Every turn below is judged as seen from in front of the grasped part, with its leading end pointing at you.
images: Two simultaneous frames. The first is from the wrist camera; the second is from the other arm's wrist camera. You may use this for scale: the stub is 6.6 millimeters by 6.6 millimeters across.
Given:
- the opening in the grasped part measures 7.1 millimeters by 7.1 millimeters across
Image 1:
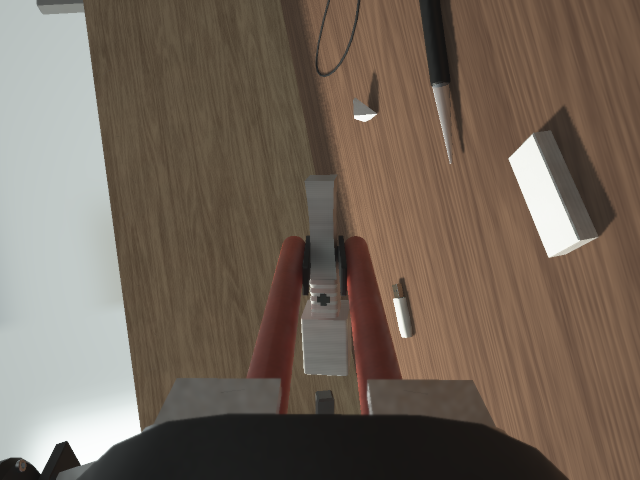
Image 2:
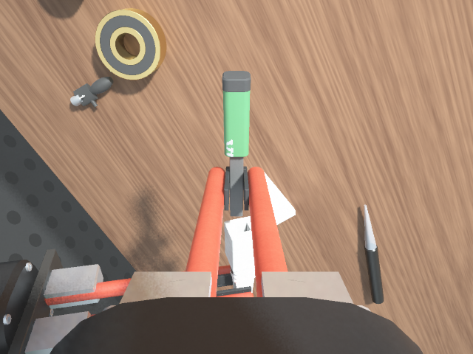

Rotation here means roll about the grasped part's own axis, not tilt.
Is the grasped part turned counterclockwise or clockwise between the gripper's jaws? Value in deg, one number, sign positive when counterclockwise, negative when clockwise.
+7
